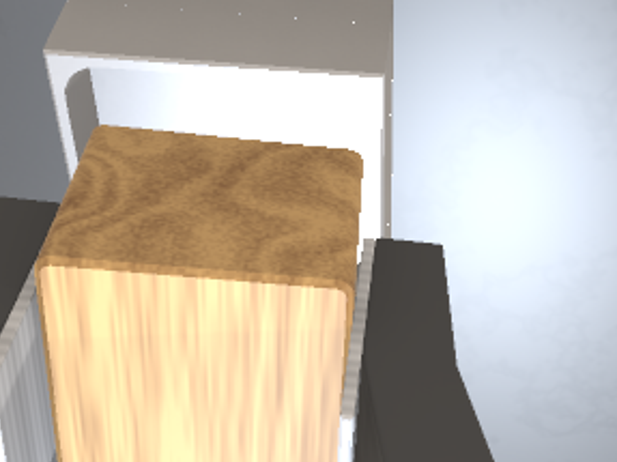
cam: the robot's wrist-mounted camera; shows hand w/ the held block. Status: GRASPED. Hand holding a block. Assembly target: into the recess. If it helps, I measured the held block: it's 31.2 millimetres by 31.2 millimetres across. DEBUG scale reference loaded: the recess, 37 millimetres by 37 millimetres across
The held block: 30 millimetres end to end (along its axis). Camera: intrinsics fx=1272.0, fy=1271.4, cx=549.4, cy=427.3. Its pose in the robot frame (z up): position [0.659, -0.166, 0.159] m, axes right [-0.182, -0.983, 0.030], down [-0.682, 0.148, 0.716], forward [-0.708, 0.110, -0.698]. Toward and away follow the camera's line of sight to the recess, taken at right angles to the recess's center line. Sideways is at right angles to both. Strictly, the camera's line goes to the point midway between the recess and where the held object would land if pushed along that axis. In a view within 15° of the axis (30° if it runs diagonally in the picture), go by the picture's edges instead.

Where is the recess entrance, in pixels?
[229, 201]
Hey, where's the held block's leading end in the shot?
[231, 248]
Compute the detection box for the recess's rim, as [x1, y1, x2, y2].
[58, 64, 371, 316]
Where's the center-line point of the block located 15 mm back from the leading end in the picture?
[216, 317]
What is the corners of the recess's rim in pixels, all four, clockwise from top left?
[58, 64], [371, 86], [371, 316], [105, 302]
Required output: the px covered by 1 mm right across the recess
7.9
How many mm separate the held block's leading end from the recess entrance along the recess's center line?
10.9 mm
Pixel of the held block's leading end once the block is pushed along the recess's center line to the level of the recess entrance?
[243, 197]
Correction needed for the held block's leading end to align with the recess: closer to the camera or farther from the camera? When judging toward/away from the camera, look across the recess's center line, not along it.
farther
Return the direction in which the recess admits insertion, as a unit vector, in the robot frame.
[0.00, 0.00, -1.00]
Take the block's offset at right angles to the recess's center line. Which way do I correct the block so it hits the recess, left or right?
left
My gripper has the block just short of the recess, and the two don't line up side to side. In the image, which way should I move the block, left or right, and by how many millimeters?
Left, 1.6 mm
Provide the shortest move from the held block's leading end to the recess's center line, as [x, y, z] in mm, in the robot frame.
[-0.3, 2.1, 0.0]
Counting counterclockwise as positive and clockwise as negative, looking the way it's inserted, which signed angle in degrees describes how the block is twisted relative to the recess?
-3°
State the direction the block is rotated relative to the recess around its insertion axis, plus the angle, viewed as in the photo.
clockwise, 3°
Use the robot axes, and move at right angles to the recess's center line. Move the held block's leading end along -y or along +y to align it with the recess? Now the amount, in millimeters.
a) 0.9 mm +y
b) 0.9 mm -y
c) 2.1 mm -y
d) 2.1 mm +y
d
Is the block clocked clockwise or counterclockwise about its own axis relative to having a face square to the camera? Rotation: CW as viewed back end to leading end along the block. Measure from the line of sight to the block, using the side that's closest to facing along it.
counterclockwise
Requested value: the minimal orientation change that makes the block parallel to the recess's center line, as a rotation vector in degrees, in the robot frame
[-4, -5, 0]
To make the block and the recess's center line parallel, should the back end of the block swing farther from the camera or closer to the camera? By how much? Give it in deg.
7° farther
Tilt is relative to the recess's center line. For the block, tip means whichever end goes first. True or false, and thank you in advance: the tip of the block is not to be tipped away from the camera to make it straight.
True
